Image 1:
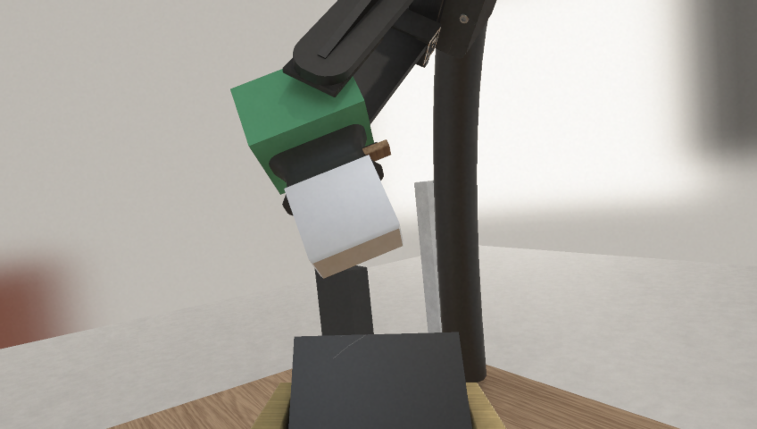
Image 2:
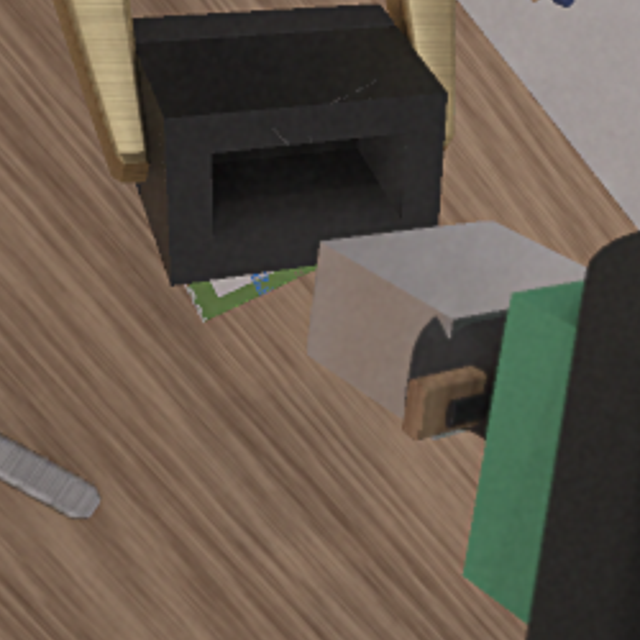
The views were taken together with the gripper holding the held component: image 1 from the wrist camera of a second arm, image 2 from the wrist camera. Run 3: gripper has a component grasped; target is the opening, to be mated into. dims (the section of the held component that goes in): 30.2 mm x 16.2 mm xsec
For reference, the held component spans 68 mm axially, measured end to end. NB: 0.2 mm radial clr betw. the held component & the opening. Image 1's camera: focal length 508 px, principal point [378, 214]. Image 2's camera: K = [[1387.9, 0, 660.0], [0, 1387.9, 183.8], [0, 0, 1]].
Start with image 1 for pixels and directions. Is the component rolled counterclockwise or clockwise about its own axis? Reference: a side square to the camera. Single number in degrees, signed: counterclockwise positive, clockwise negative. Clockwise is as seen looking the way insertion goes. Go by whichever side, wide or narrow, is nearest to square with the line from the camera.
-1

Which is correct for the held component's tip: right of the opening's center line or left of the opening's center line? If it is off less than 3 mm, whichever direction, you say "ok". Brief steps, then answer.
Tip at [359, 254], opening at [375, 354]
Gap along the axis ≈ 32.3 mm
Pushed straight in, it lands at [362, 351]
Its miss has a component of 13.1 px left
Scale that way ≈ 3.48 px/mm
Offset = 13.1 / 3.48 = 3.8 mm
Answer: Left

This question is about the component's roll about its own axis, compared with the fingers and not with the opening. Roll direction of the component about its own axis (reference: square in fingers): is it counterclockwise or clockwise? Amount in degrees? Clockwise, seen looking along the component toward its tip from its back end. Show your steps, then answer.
Across its tip, its midline runs from [318, 271] to [401, 237]
Square in the fingers, that would run from [317, 266] to [400, 242]
So it's rolled about 17° clockwise
Answer: Clockwise, 17°

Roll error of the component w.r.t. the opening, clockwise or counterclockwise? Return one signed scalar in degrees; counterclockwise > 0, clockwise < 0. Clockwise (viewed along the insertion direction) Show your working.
Across its tip, its midline runs from [318, 271] to [401, 237]
Matched to the opening, that would run from [317, 268] to [401, 240]
So it's rolled about 11° clockwise
Answer: -11

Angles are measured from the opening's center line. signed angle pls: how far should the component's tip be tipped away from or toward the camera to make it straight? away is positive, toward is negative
-8°

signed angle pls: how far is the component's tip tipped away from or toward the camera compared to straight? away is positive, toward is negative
+8°

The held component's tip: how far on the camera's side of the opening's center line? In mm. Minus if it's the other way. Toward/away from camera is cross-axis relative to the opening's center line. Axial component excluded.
2.7

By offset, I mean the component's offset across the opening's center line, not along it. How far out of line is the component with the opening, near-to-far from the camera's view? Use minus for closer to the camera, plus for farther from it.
-2.7 mm
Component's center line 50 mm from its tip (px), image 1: [312, 135]
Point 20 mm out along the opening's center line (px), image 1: [373, 292]
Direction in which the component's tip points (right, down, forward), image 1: [0.36, 0.83, -0.43]
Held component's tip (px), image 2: [398, 281]
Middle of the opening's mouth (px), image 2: [311, 188]
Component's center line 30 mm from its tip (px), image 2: [541, 363]
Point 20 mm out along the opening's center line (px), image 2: [346, 254]
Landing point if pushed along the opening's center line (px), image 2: [335, 171]
